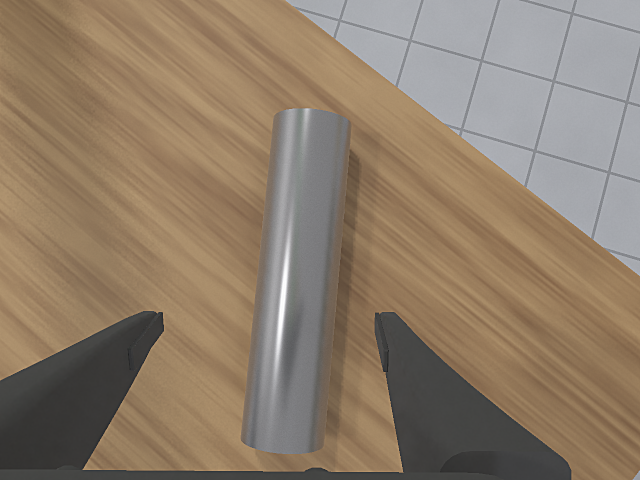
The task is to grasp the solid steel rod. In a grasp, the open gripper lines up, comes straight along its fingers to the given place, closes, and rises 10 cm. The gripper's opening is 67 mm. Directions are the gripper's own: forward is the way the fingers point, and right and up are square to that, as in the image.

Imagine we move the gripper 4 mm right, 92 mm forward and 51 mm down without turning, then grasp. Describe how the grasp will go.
It swings in the fingers, since they grip too far from its center of mass.

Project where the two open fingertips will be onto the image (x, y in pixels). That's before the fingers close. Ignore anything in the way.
(234, 342) and (364, 342)

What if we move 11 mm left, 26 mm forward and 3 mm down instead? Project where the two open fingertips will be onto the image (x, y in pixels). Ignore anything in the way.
(155, 300) and (337, 301)

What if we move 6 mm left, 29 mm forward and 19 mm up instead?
(169, 240) and (353, 240)

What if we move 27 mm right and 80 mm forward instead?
(273, 253) and (416, 254)

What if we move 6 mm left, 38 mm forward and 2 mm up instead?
(178, 277) and (350, 277)
